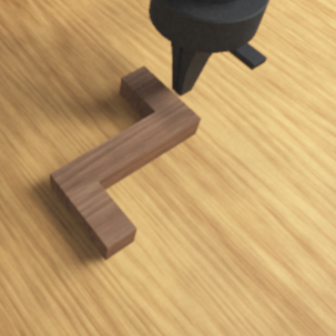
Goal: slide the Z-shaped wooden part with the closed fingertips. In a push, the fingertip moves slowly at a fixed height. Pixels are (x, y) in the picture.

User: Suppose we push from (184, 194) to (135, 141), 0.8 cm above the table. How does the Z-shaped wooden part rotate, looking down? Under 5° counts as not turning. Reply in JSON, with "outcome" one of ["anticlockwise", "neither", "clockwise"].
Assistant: {"outcome": "anticlockwise"}
